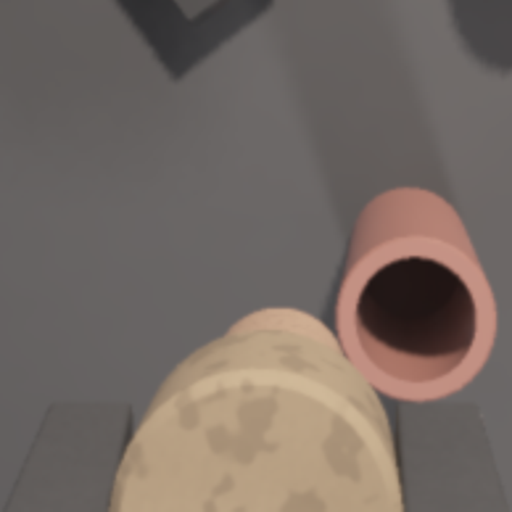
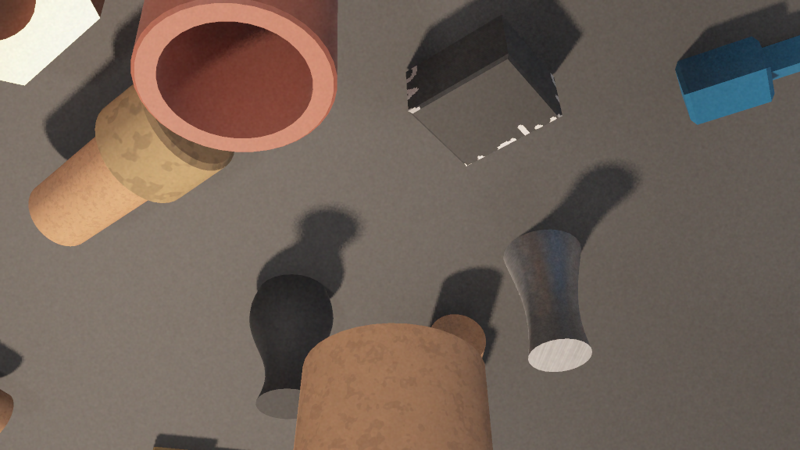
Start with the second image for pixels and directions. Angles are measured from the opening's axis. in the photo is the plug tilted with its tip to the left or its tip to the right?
right

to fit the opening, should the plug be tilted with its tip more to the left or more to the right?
left

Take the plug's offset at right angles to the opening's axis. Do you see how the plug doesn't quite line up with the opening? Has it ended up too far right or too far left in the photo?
It's ended up too far right.
